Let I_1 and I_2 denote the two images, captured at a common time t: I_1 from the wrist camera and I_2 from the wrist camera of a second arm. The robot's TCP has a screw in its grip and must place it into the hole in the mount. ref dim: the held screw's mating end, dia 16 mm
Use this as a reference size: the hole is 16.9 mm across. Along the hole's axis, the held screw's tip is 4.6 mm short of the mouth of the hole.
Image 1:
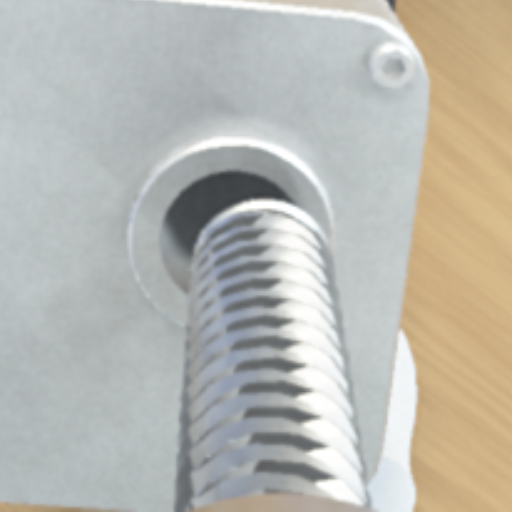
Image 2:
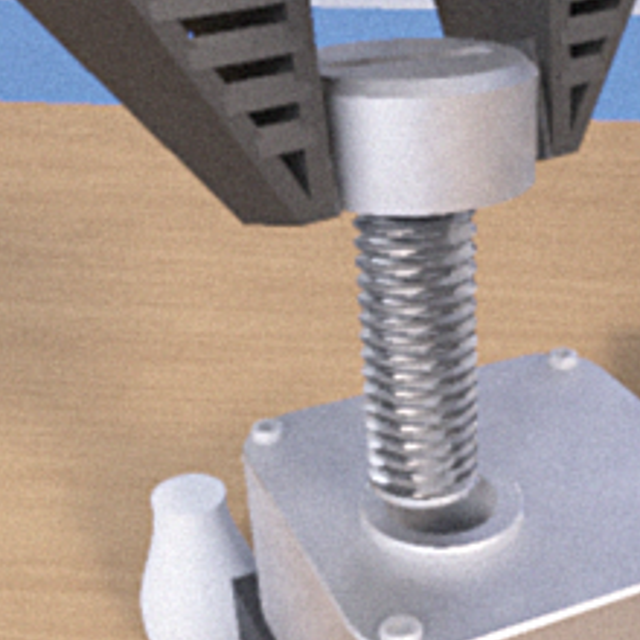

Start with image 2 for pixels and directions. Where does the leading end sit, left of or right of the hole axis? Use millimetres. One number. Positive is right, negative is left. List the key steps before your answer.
Leading end at (423,481), hole at (441,499)
Gap along the axis ≈ 4.6 mm
Pushed straight in, it lands at (424,507)
Its miss has a component of 17.7 px left
Scale that way ≈ 6.84 px/mm
Offset = 17.7 / 6.84 = 2.6 mm
Answer: -2.6
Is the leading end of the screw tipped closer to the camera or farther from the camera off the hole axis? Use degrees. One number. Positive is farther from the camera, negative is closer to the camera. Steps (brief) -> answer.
Leading end at (423,481)
50 mm back along its center line: (411,125)
If it were straight, that would be at (417,136)
The difference has a component of 11.7 px farther from the camera
At about 2.71 px/mm, that's 11.7 / 2.71 = 4.3 mm
Its back end leans asin(4.3 / 50) = 5° that way, so its leading end points closer to the camera
Answer: -5
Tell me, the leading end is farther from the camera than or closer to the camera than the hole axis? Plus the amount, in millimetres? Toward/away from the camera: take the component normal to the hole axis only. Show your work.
Image 2: leading end at (423,481), hole at (441,499)
Image 1: leading end at (261,260), hole at (232,240)
Let g be the gap along the axis, d the offset away from image 2's camera, and s the offset to the right in image 2
s ≈ -2.6 mm
In image 2 it looks 2.6 mm out along the axis: 0.81 g + 0.59 d + 0.01 s = 2.6
In image 1 it looks 3.2 mm across the axis (right is positive): -0.56 d - 0.83 s = 3.2
Solving: g = 4.6 mm, d = -1.9 mm
Answer: Closer, 1.9 mm
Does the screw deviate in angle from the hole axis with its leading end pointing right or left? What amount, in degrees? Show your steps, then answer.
Leading end at (423,481)
50 mm back along its center line: (411,125)
If it were straight, that would be at (417,136)
The difference has a component of 6.0 px left
At about 8.33 px/mm, that's 6.0 / 8.33 = 0.7 mm
Its back end leans asin(0.7 / 50) = 1° that way, so its leading end points right
Answer: Right, 1°
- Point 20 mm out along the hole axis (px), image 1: (238,356)
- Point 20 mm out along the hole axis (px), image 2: (440,381)
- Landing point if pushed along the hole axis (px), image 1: (259,237)
